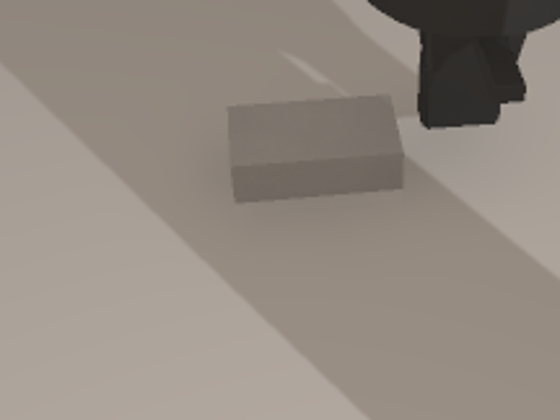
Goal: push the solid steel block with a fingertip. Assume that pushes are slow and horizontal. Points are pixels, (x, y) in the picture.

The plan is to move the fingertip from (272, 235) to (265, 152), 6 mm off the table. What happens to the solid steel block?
It slides, and turns clockwise by about 25° (seen from above).
